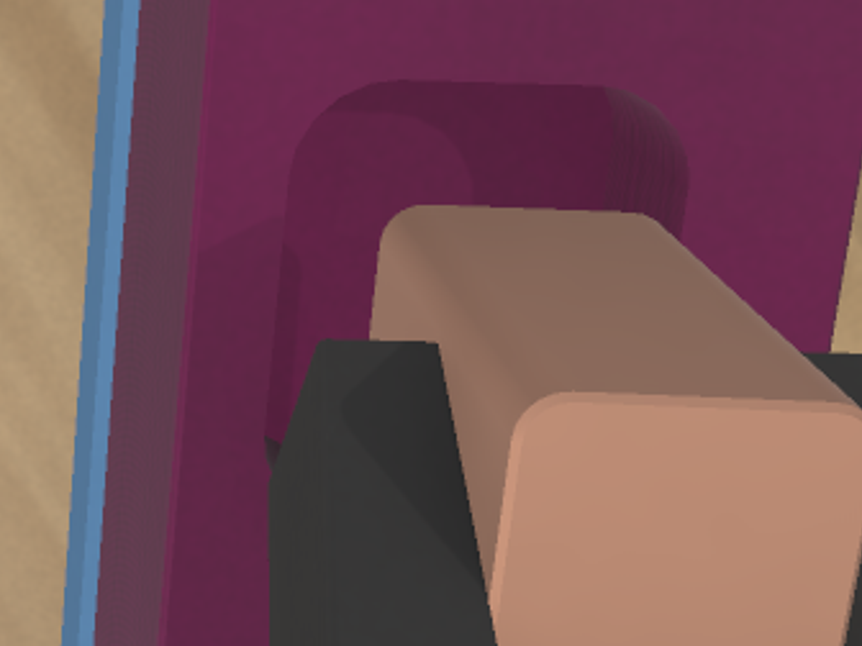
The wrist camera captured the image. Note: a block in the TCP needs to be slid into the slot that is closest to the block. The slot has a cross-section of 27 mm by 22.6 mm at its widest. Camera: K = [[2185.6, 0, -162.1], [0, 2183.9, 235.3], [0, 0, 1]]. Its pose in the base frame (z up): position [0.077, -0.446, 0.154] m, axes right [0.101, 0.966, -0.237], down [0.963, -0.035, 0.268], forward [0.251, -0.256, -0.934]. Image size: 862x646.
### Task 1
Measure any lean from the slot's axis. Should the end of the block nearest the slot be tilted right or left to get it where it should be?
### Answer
left
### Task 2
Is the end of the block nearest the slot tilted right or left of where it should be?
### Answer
right
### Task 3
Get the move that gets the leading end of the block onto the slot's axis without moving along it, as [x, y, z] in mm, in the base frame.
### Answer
[-1.0, 0.6, -0.1]
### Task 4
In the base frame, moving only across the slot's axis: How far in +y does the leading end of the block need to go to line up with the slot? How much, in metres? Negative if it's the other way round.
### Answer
0.0006
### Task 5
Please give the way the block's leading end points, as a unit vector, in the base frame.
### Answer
[-0.05, -0.20, -0.98]
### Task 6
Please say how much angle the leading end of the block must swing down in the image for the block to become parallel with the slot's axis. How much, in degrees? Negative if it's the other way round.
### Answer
1
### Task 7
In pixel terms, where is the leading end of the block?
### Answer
(504, 379)
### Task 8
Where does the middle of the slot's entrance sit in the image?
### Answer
(473, 313)
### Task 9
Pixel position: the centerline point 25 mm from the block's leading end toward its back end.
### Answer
(655, 592)
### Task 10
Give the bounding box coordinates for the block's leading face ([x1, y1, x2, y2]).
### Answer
[345, 200, 673, 549]
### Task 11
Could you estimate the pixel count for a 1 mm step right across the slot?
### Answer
17.4
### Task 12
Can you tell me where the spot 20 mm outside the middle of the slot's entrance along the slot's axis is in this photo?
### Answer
(592, 443)
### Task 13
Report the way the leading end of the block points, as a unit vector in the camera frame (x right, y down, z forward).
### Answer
[0.03, -0.30, 0.95]
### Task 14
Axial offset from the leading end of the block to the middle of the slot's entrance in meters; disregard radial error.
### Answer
0.0080 m
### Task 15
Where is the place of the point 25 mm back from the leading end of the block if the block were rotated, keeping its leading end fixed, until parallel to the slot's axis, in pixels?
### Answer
(681, 581)
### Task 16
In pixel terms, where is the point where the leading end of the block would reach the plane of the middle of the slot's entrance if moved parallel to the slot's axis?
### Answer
(462, 331)
